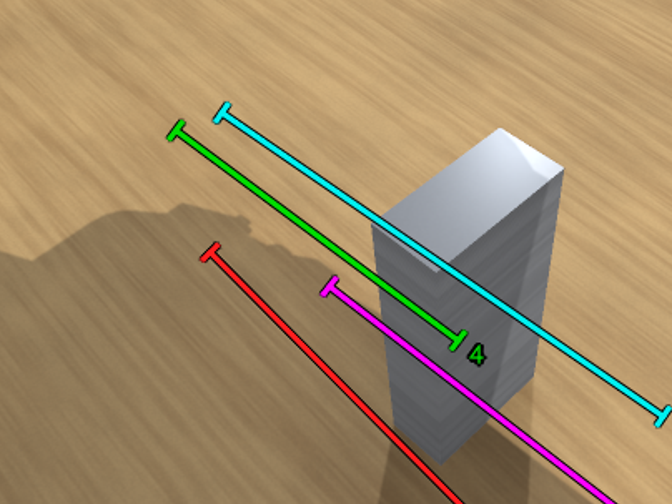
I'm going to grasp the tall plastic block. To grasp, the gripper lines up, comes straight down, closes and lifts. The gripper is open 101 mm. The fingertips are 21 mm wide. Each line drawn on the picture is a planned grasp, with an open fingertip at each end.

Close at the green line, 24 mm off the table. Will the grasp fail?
Yes.
